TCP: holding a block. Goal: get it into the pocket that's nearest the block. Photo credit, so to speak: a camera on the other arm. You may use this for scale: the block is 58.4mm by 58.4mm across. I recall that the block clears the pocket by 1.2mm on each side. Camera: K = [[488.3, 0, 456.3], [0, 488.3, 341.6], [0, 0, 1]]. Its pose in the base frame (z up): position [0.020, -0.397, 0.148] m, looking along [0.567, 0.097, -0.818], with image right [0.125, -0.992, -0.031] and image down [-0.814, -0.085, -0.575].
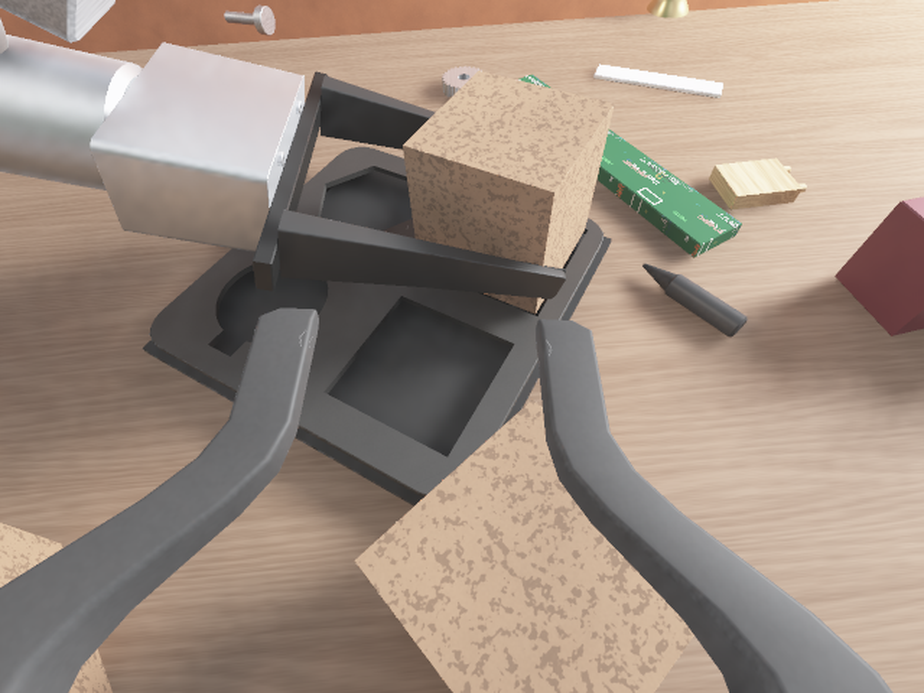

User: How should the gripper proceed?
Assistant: It's lined up and straight, so push it straight in.
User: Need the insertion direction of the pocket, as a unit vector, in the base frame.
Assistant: [0.00, 0.00, -1.00]
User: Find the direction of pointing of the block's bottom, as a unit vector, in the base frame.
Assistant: [0.01, 0.00, -1.00]
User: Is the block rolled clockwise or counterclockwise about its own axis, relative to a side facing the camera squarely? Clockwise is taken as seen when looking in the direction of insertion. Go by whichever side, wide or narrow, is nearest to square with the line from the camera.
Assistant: Clockwise
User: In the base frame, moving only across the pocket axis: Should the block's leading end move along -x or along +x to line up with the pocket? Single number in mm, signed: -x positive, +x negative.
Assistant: -0.4
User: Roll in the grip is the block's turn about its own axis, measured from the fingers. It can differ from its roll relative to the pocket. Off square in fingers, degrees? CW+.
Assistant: +29°
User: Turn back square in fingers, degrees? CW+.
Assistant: -29°
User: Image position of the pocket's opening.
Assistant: [504, 248]
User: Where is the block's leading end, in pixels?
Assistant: [503, 248]
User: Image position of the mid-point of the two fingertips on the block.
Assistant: [548, 215]
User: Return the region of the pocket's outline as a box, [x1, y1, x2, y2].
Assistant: [417, 193, 588, 316]
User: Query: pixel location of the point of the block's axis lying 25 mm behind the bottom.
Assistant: [506, 206]
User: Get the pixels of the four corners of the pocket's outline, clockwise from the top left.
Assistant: [478, 193], [588, 229], [537, 316], [417, 268]
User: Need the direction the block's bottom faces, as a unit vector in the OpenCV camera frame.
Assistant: [0.03, 0.57, 0.82]
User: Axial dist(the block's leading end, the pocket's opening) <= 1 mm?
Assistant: Yes
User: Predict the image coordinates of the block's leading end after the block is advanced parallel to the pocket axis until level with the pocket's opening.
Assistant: [503, 249]
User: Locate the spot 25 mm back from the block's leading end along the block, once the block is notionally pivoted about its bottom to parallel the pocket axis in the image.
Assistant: [506, 206]
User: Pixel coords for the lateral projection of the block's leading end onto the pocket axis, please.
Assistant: [504, 248]
